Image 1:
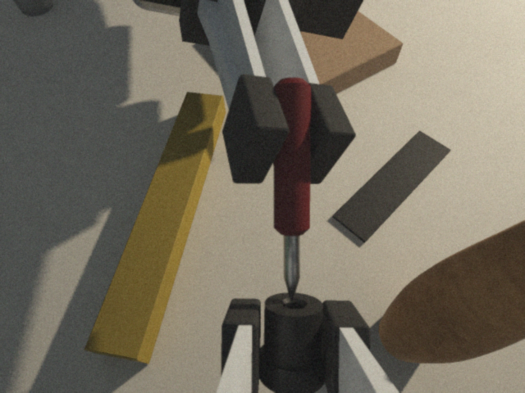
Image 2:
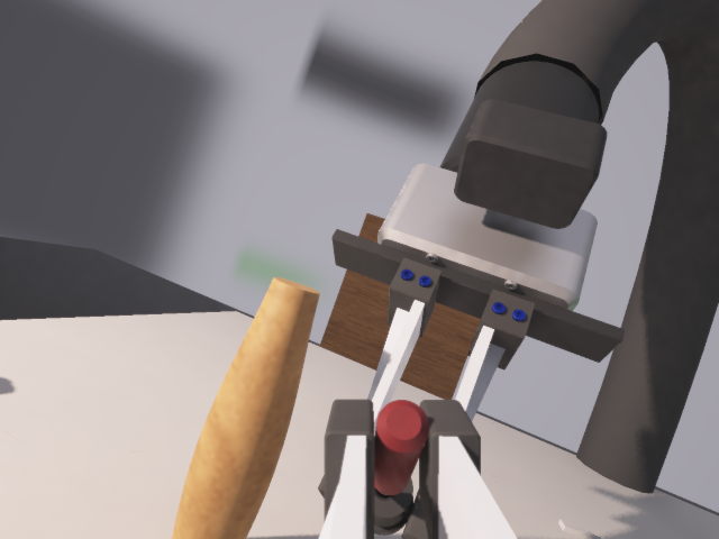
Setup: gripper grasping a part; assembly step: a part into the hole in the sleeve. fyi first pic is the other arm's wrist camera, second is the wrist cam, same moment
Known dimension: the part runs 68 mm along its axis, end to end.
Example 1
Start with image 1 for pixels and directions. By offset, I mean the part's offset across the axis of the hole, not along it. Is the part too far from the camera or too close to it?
Too far from the camera, by 1.3 mm.
